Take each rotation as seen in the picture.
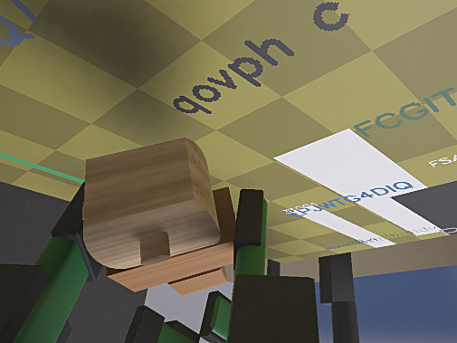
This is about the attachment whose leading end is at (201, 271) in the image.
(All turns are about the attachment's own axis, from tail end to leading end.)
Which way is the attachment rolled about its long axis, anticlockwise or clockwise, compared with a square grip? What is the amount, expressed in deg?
18 degrees anticlockwise
